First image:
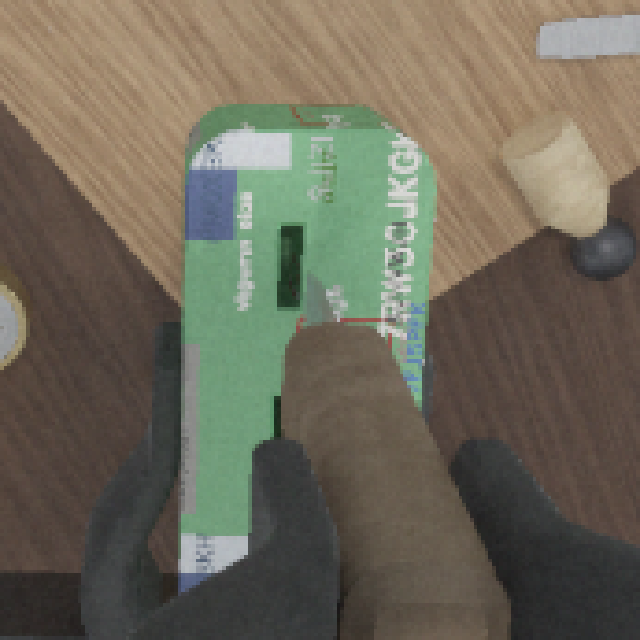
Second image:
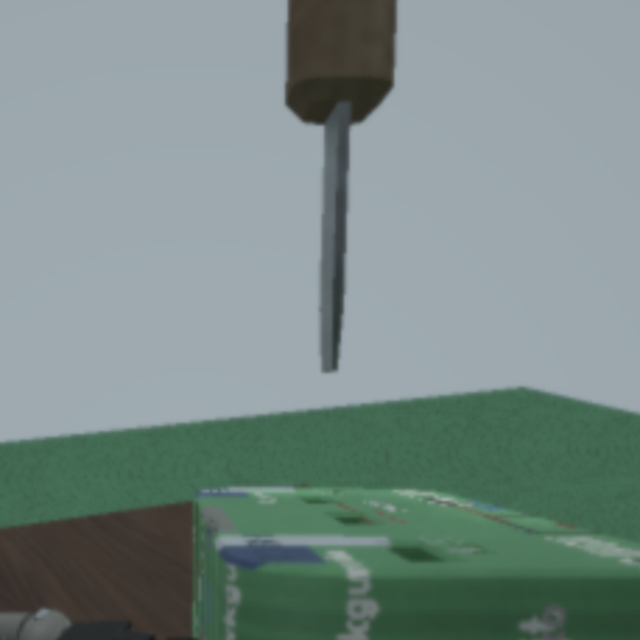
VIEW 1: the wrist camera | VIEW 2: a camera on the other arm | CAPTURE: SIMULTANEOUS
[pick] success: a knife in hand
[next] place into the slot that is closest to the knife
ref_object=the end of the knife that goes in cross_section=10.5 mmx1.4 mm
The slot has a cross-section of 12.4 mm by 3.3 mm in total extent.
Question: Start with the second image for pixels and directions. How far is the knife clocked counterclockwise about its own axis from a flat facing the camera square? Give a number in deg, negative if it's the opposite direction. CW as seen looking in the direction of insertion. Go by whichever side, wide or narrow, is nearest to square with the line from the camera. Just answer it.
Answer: +9
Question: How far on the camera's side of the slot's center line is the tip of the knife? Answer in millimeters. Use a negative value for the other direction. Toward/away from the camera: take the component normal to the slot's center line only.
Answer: +0.8
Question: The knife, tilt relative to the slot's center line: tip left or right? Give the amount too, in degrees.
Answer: 0°
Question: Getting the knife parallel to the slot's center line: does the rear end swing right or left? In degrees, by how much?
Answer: 0°
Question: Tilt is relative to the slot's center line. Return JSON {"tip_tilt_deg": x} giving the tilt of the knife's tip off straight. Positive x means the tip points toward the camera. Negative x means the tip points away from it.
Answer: {"tip_tilt_deg": -2}
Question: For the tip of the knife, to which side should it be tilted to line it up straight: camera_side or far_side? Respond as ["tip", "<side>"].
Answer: ["tip", "camera_side"]
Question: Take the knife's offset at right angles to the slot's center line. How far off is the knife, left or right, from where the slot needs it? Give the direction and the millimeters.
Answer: 1.2 mm right
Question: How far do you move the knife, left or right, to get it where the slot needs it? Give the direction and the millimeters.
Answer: 1.2 mm left
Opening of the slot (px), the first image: [290, 268]
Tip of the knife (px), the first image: [308, 302]
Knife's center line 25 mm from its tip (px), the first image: [328, 365]
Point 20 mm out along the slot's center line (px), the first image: [302, 303]
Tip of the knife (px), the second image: [329, 372]
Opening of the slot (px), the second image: [316, 498]
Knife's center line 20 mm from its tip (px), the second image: [334, 205]
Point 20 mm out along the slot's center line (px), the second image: [320, 340]
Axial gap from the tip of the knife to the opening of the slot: 16.0 mm
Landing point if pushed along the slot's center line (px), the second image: [326, 499]
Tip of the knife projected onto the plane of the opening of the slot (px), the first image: [297, 274]
